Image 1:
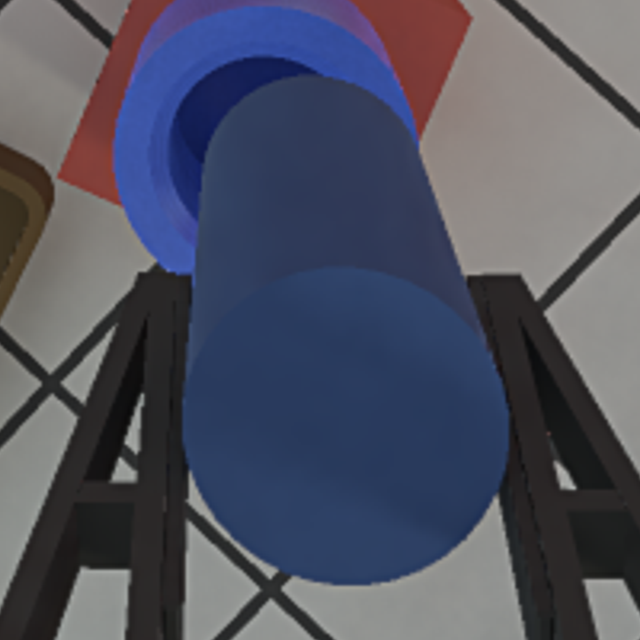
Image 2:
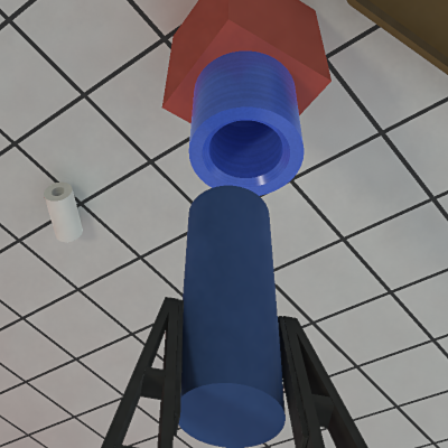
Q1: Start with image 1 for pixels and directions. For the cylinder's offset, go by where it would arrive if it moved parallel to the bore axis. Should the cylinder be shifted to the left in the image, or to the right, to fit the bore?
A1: It should be shifted to the left.
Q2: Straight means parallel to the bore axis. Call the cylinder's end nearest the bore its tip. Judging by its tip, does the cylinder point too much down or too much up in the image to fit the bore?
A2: up
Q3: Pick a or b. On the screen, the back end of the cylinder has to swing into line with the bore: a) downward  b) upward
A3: b
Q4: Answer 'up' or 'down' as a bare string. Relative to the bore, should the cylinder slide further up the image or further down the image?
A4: down
